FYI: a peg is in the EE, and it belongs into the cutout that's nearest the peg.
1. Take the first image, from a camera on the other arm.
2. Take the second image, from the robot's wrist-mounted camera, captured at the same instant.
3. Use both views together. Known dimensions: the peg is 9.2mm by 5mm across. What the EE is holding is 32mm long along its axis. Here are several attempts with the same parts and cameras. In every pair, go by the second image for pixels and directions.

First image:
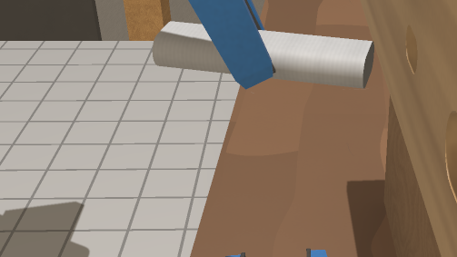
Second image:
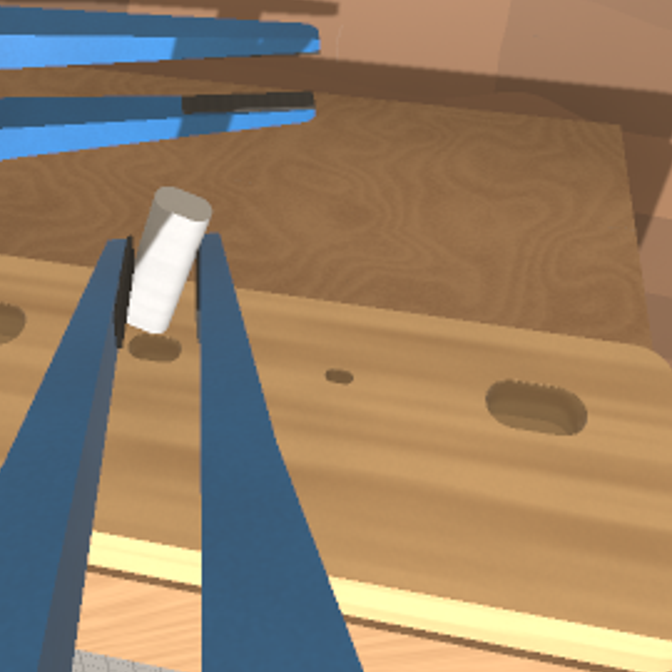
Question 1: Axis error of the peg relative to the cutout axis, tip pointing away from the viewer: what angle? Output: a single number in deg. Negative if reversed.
7.0
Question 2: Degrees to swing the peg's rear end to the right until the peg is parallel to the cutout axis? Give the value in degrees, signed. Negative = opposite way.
-15.7
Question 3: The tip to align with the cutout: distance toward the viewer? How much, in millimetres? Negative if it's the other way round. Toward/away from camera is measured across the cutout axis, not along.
2.1
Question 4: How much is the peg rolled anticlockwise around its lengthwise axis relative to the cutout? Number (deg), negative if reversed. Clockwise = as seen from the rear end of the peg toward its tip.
-3.5
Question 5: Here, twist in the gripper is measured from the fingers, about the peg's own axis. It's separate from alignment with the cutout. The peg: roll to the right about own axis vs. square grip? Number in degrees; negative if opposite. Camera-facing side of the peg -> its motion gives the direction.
-19.2
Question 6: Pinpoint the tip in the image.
x=144, y=317
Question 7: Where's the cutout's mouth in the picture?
x=154, y=347
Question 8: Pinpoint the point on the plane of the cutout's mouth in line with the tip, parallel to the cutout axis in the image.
x=147, y=339

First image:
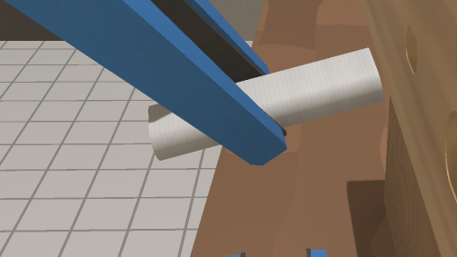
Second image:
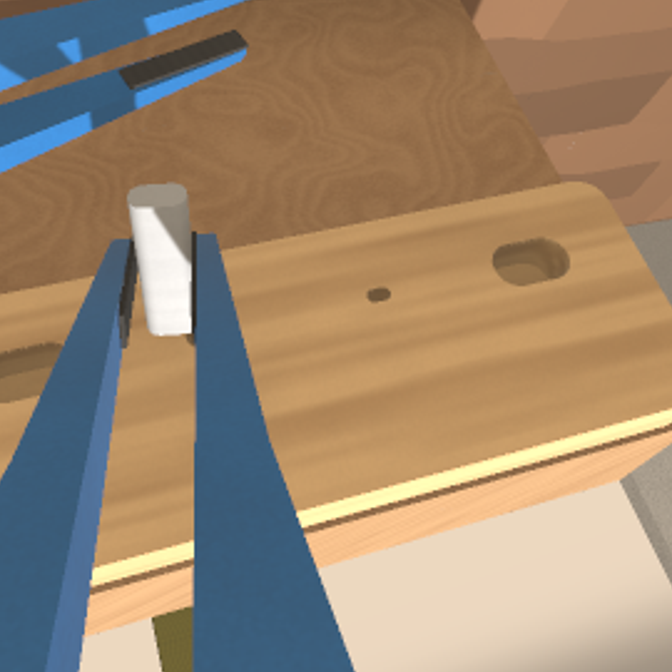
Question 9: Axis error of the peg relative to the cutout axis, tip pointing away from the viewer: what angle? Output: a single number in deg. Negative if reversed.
-10.7
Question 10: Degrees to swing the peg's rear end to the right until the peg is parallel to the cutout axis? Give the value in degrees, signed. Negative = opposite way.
8.3
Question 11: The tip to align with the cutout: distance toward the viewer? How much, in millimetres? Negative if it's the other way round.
-2.3
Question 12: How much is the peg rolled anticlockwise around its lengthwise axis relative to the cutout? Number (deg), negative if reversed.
-12.8
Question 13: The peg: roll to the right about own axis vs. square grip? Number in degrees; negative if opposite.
0.0
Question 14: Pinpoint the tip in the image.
x=173, y=322
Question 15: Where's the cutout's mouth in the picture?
x=211, y=331
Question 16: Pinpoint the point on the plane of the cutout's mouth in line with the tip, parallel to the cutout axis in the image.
x=171, y=337

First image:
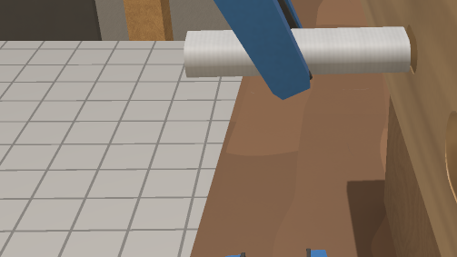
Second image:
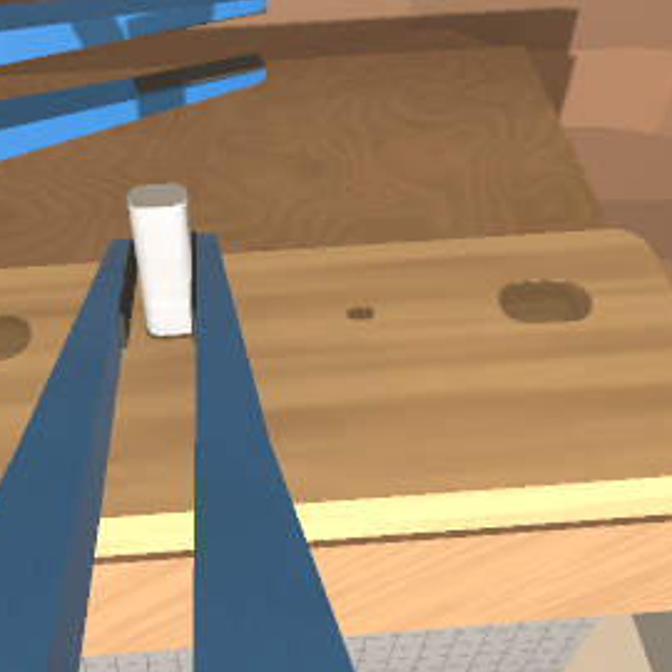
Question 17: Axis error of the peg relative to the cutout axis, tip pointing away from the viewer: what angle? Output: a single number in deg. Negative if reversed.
0.0
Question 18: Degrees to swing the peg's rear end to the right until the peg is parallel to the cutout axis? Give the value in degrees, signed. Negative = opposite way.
0.0
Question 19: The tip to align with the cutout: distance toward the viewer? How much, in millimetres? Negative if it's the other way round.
0.0
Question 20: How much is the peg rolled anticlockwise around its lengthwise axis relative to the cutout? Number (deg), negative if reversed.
0.0
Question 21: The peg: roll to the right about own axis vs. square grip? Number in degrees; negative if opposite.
0.0
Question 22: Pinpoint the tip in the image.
x=173, y=322
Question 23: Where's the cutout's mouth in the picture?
x=173, y=326
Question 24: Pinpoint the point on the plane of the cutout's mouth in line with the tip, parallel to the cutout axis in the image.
x=173, y=326
